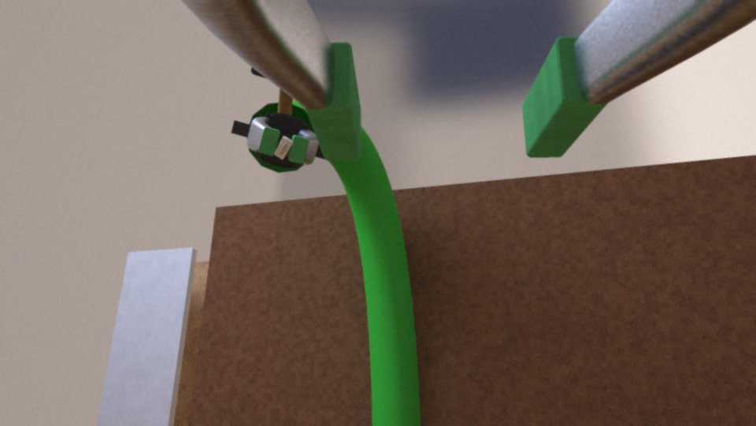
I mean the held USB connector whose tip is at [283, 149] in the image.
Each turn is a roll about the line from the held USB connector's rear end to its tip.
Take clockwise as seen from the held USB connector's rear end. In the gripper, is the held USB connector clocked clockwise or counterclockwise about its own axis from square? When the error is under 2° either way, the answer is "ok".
Counterclockwise
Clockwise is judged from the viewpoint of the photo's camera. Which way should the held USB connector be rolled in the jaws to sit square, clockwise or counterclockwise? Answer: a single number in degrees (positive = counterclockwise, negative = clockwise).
16
